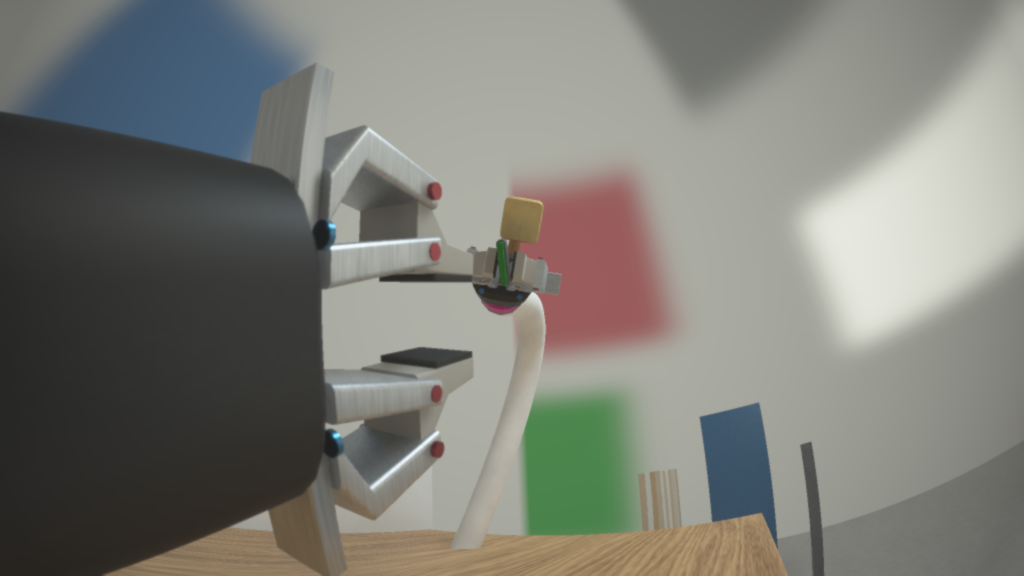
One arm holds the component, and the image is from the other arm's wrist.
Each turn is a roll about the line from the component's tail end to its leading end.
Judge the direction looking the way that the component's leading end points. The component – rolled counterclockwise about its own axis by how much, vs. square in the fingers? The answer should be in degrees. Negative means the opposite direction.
-15.3
